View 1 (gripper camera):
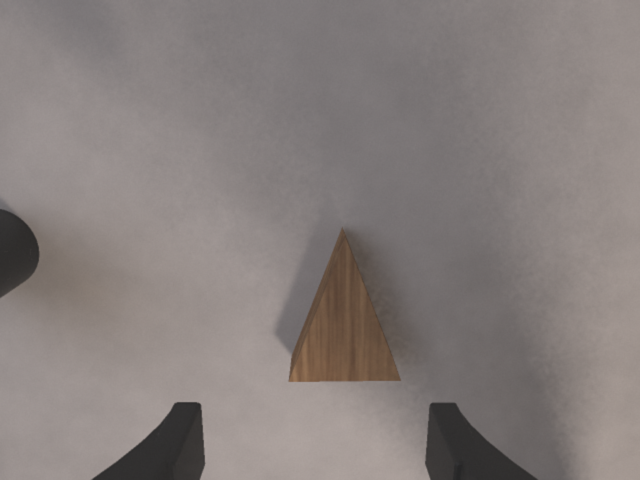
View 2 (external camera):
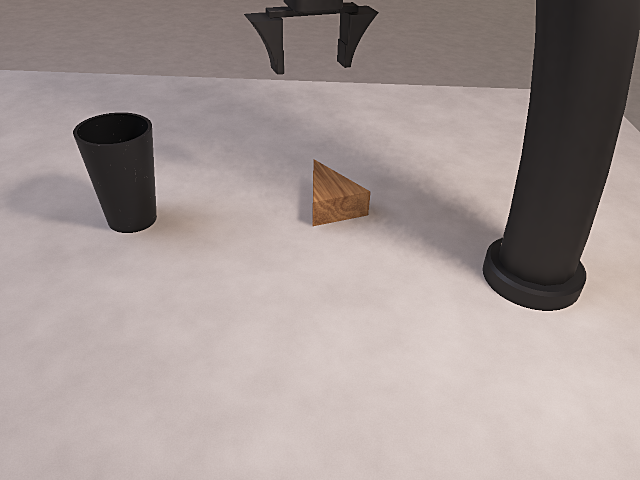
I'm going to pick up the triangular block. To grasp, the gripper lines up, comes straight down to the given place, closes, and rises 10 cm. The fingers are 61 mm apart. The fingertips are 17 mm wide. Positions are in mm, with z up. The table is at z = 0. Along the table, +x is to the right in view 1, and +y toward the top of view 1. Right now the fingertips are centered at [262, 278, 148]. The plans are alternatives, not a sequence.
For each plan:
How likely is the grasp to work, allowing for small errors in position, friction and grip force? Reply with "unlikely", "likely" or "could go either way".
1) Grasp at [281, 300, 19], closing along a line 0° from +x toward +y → likely
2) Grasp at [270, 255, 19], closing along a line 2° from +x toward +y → likely
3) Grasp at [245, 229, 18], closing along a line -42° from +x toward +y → could go either way
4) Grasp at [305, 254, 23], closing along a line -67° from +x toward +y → unlikely
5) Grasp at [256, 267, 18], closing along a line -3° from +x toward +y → unlikely
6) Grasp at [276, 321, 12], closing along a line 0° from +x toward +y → unlikely
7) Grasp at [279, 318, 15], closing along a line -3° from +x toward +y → unlikely
